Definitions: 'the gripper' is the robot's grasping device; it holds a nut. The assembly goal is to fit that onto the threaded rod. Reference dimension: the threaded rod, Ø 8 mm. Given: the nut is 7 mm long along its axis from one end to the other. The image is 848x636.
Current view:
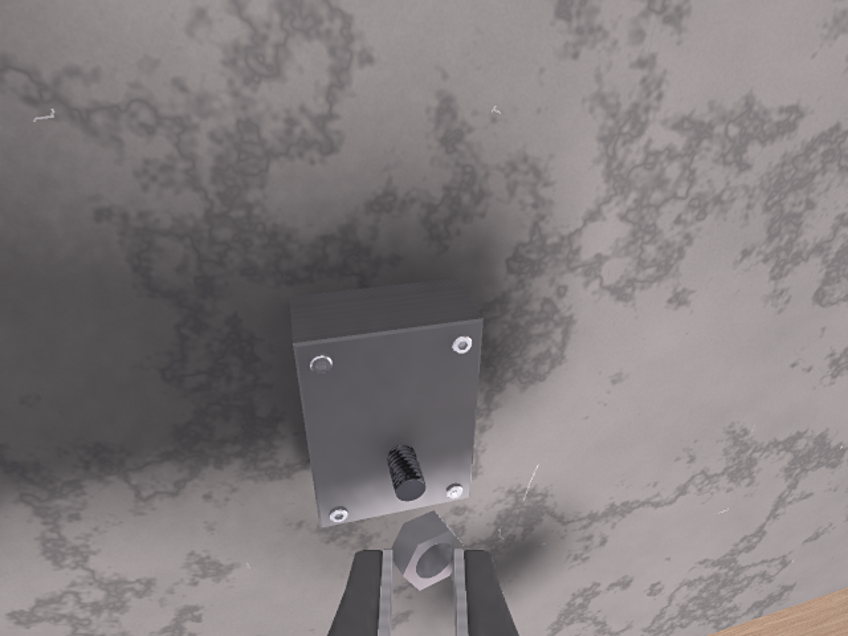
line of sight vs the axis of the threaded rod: 51°
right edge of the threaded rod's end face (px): (426, 486)
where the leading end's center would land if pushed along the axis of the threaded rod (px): (403, 483)

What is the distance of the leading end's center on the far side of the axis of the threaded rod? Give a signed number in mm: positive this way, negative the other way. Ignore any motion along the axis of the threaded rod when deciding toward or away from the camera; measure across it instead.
-3.4

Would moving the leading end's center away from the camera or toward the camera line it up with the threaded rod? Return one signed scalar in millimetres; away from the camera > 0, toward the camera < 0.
+3.4
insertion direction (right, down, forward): [-0.24, -0.50, 0.83]
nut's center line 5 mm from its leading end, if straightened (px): (424, 558)
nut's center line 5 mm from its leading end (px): (430, 554)

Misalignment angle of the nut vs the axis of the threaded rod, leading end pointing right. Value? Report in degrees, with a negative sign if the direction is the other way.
-16

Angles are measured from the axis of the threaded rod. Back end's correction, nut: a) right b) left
b

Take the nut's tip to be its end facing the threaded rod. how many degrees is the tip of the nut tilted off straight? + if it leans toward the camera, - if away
-5°

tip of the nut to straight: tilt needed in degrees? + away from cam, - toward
-5°
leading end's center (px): (418, 538)
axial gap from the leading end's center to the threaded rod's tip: 15.6 mm
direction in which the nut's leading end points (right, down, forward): [-0.49, -0.34, 0.81]
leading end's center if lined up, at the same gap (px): (427, 545)
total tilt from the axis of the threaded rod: 17°
